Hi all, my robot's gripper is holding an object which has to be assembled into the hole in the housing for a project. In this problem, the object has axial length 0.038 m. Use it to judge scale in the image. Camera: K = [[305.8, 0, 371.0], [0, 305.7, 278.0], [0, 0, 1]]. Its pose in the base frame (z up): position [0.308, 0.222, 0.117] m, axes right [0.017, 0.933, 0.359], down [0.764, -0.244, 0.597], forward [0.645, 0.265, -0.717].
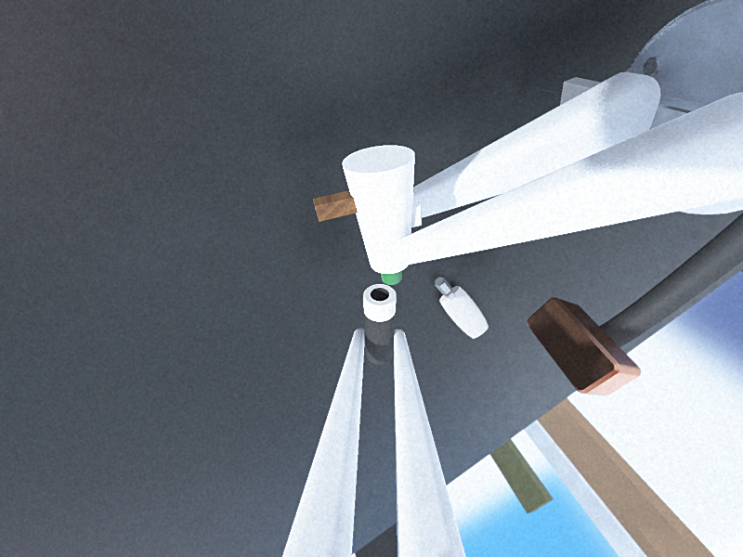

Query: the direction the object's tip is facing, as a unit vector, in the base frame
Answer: [0.99, 0.11, 0.03]

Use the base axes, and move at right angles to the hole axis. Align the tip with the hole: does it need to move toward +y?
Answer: no

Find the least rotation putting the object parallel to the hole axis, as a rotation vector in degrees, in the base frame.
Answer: [0, 3, -6]

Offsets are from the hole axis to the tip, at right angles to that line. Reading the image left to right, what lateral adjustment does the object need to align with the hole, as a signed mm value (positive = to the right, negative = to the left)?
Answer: -4 mm

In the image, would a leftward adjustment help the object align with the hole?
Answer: Yes

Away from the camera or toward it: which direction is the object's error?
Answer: Toward the camera.

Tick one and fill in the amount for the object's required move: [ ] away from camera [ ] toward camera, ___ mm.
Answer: Away from camera, 5 mm

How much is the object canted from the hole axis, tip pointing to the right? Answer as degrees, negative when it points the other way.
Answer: 7

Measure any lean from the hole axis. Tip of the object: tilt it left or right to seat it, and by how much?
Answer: Left by 7°

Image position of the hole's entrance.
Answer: (379, 294)

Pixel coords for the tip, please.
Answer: (391, 278)

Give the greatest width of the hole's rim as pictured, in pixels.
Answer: 19

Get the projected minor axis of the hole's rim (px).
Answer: 13

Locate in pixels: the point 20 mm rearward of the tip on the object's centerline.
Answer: (385, 224)

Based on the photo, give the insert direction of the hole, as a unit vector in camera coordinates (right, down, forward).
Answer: [0.01, 0.75, 0.66]

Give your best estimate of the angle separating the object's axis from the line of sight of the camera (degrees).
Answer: 49

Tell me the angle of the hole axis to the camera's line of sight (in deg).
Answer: 46

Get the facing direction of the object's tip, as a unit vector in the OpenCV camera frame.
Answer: [0.13, 0.75, 0.65]

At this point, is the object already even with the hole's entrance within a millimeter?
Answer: no

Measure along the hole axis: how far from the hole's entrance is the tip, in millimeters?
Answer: 12 mm

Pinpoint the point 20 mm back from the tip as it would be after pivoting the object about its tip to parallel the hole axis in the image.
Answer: (394, 223)

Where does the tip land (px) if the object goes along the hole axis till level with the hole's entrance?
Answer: (390, 305)
